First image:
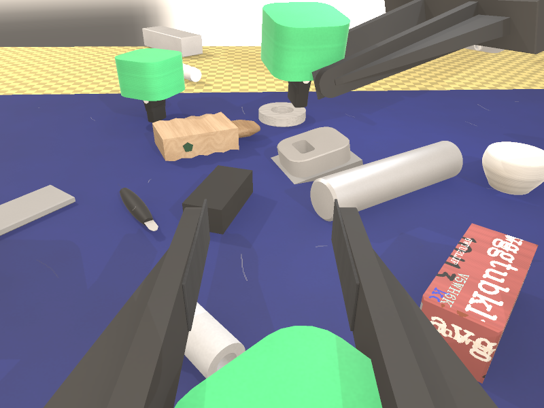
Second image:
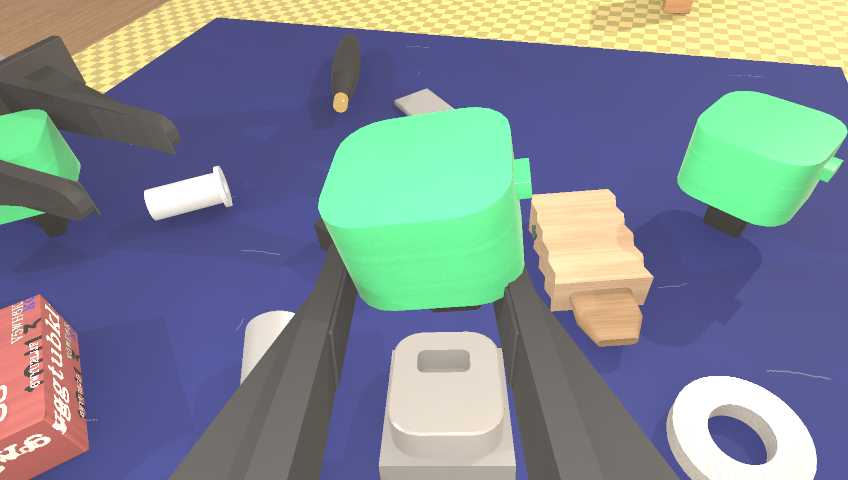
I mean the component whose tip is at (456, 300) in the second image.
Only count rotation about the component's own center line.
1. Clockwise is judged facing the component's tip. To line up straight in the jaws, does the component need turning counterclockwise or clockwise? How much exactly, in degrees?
5° clockwise

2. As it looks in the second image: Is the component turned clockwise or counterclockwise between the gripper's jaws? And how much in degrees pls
5° clockwise

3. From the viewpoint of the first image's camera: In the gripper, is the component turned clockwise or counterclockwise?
clockwise

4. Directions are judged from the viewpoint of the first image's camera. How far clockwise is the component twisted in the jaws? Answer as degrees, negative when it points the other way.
5
